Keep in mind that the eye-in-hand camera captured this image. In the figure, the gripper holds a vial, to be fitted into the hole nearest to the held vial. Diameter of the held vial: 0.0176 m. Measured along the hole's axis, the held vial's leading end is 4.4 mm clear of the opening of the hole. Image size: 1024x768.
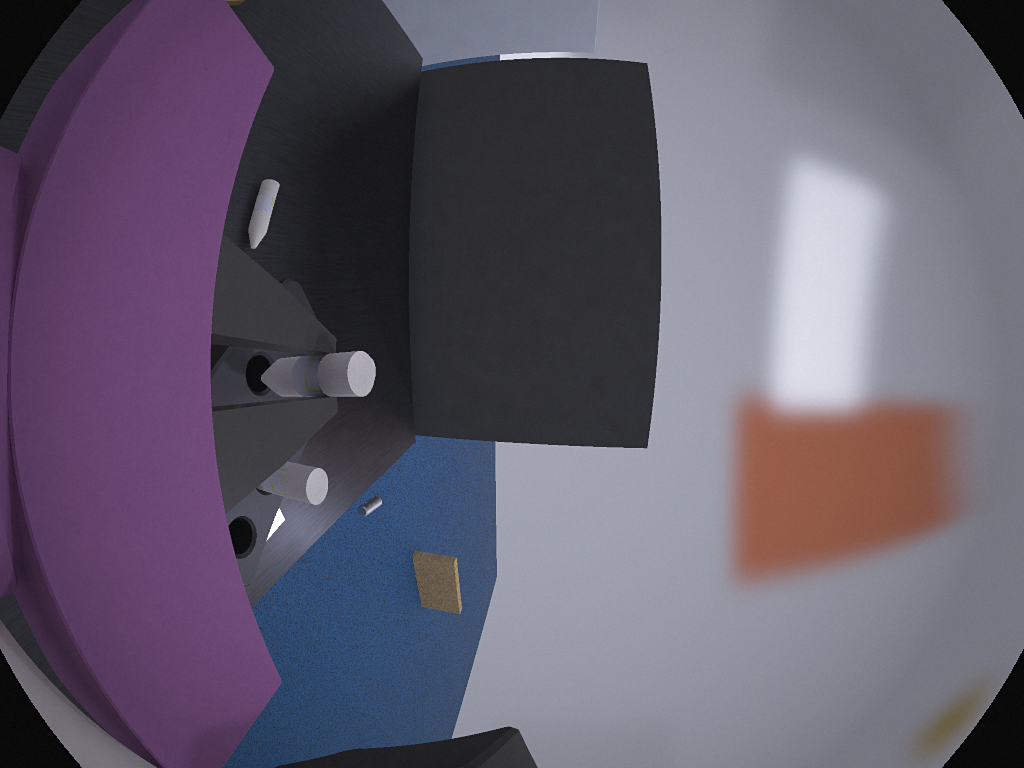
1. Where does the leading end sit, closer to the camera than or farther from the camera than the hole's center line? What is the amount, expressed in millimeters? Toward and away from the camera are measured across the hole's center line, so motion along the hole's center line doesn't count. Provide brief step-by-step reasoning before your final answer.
Leading end at [264, 378], hole at [261, 373]
Gap along the axis ≈ 4.4 mm
Pushed straight in, it lands at [258, 377]
Its miss has a component of 2.3 px closer to the camera
Scale that way ≈ 1.39 px/mm
Offset = 2.3 / 1.39 = 1.7 mm
Answer: closer, 1.7 mm

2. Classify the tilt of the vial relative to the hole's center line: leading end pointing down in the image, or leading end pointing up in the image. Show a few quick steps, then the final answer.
Leading end at [264, 378]
50 mm back along its center line: [336, 374]
If it were straight, that would be at [344, 382]
The difference has a component of 7.0 px up in the image
At about 2.45 px/mm, that's 7.0 / 2.45 = 2.9 mm
Its tail end leans asin(2.9 / 50) = 3° that way, so its leading end points down in the image
Answer: down

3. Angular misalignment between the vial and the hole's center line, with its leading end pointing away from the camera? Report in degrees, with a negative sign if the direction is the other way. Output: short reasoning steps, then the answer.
Leading end at [264, 378]
50 mm back along its center line: [336, 374]
If it were straight, that would be at [344, 382]
The difference has a component of 7.2 px closer to the camera
At about 1.35 px/mm, that's 7.2 / 1.35 = 5.3 mm
Its tail end leans asin(5.3 / 50) = 6° that way, so its leading end points farther from the camera
Answer: 6

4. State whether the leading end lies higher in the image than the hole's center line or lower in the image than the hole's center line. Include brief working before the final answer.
Leading end at [264, 378], hole at [261, 373]
Gap along the axis ≈ 4.4 mm
Pushed straight in, it lands at [258, 377]
Its miss has a component of 4.3 px down in the image
Scale that way ≈ 2.04 px/mm
Offset = 4.3 / 2.04 = 2.1 mm
Answer: lower

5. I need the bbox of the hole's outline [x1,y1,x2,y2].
[248, 354, 273, 392]

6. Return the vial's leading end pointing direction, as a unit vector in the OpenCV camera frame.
[-0.97, 0.02, 0.24]

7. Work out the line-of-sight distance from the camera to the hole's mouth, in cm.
19.1 cm

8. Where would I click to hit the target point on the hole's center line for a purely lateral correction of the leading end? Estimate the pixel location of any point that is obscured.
[267, 374]
